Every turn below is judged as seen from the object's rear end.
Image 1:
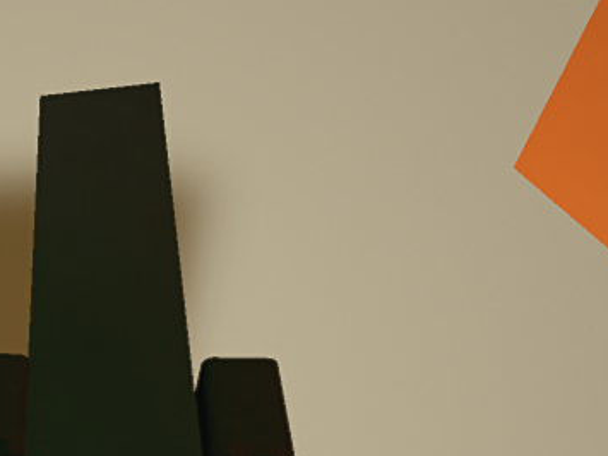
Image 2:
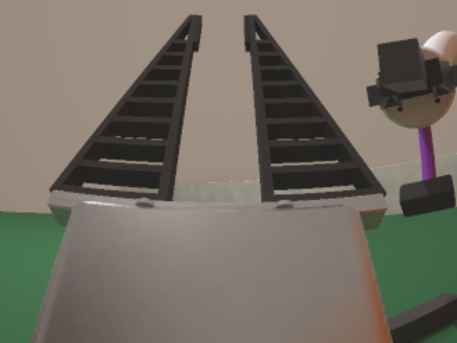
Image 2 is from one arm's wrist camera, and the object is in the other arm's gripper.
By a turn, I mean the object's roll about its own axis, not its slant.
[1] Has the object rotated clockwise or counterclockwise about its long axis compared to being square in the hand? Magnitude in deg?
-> counterclockwise, 6°
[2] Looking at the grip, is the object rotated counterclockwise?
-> yes
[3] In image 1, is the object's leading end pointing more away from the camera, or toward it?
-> away
